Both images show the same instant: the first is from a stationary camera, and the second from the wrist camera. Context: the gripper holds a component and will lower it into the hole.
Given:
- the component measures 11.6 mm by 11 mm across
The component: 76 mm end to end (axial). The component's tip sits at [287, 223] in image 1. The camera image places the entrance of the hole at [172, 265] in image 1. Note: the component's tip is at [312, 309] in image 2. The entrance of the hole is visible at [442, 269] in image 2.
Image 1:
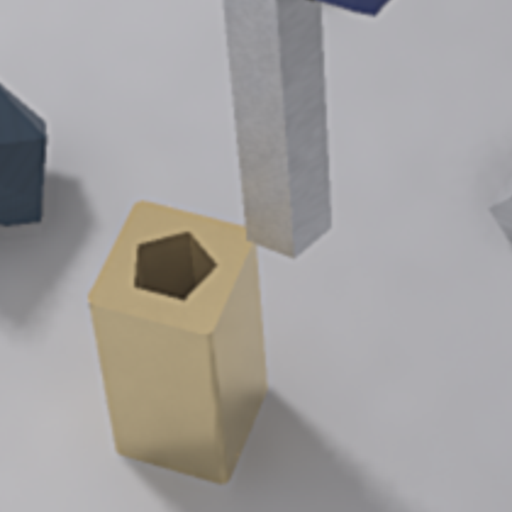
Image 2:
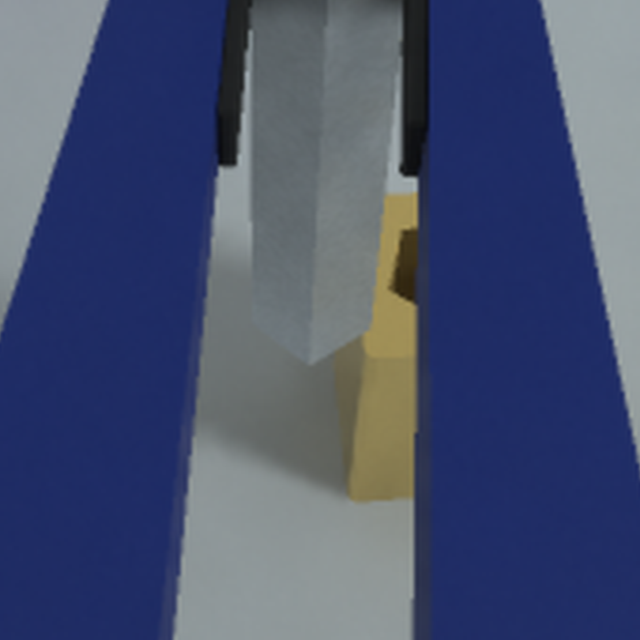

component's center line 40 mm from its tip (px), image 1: [272, 24]
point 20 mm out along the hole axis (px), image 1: [160, 172]
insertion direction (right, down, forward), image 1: [0.06, 0.68, 0.73]
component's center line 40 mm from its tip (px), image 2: [324, 58]
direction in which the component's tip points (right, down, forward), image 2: [-0.04, 0.67, 0.74]
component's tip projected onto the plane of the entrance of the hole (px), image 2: [310, 339]
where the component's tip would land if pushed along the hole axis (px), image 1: [288, 252]

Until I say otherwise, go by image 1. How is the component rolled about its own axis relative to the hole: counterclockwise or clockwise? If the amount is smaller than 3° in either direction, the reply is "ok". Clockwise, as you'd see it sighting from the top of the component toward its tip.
clockwise

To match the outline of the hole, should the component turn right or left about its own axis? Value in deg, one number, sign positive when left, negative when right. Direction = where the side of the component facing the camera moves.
-8

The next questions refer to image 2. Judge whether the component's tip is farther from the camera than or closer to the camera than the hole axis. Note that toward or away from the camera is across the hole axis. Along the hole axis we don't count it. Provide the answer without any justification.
closer

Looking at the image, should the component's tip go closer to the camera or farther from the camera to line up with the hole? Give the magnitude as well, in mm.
farther, 10 mm

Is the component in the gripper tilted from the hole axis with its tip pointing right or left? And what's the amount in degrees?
right, 1°

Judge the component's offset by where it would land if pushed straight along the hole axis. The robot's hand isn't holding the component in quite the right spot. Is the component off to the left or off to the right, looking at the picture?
It's off to the left.

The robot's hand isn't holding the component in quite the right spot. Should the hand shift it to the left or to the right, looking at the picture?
It should shift it to the right.
